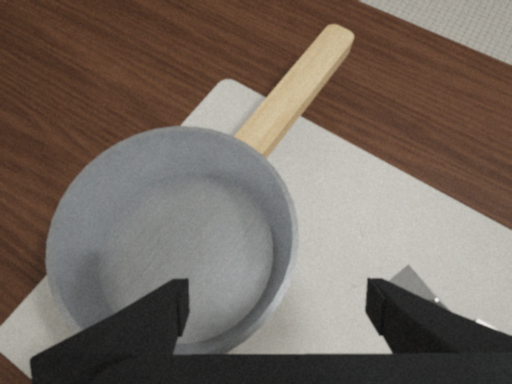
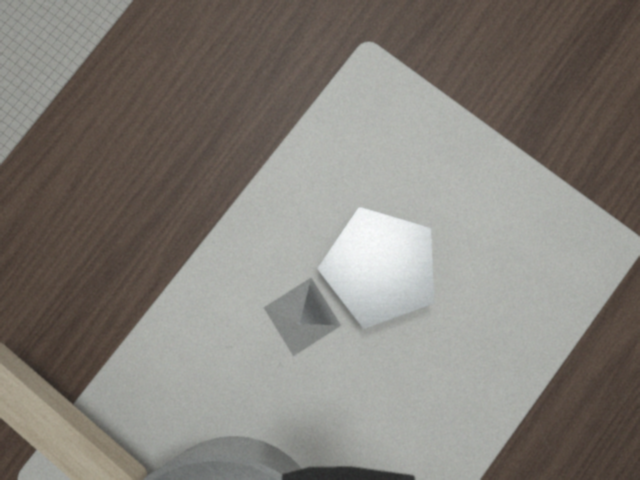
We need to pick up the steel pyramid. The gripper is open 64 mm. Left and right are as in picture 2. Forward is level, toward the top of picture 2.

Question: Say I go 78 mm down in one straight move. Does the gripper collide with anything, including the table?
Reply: Yes
